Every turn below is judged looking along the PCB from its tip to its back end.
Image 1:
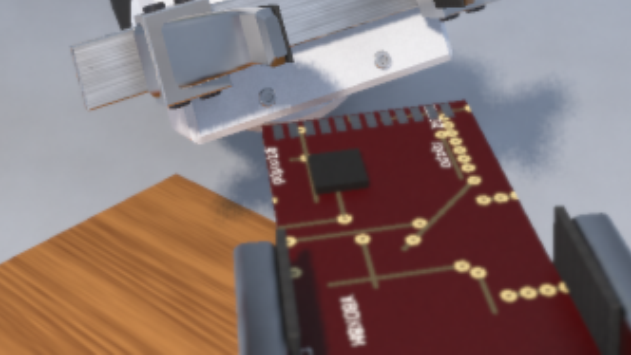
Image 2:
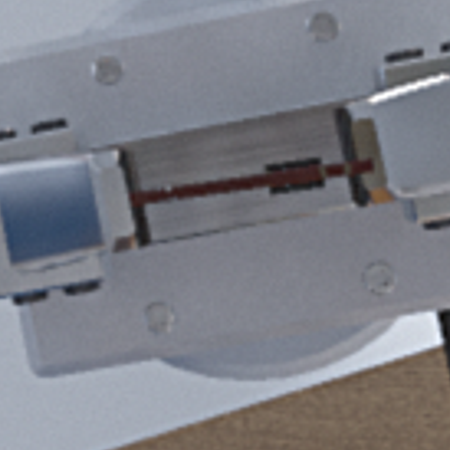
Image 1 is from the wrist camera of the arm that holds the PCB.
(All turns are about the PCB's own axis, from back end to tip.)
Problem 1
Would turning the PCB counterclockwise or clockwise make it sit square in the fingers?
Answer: Counterclockwise
